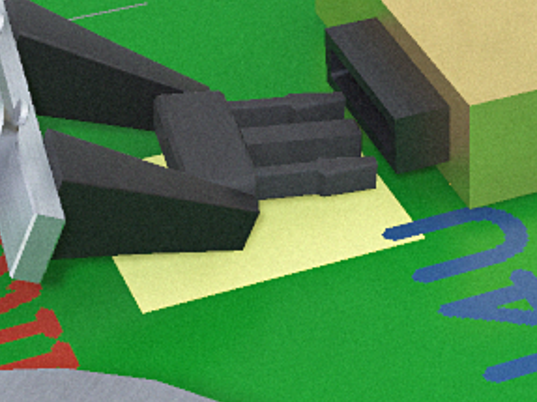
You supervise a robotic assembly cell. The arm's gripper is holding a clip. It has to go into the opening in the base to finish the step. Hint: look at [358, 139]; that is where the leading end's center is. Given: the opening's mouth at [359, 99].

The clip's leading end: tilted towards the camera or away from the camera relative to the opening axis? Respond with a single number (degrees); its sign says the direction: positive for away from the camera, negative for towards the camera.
-3

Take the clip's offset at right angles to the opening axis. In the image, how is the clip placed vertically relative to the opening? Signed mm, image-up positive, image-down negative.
-8.0 mm

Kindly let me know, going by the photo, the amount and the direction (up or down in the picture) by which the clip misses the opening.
Down, 8.0 mm

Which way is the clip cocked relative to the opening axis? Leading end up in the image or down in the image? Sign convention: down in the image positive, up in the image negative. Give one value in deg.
8

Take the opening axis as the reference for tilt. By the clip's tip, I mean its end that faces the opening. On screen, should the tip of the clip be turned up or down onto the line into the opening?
up

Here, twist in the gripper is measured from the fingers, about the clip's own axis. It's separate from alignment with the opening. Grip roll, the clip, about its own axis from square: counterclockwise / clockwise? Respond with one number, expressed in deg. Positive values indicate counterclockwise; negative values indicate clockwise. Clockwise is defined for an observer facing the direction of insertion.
0

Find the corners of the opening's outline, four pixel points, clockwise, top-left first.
[329, 46], [389, 124], [390, 155], [331, 76]

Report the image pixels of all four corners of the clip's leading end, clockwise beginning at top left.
[341, 90], [377, 163], [375, 189], [340, 116]

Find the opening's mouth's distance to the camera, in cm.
43.4 cm

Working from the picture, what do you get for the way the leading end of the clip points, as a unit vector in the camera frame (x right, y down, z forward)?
[0.94, -0.12, 0.32]

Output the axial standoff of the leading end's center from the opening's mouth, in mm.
2.6

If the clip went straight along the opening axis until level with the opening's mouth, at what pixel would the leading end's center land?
[369, 136]

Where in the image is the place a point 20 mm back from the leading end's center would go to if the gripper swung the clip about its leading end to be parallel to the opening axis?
[268, 160]
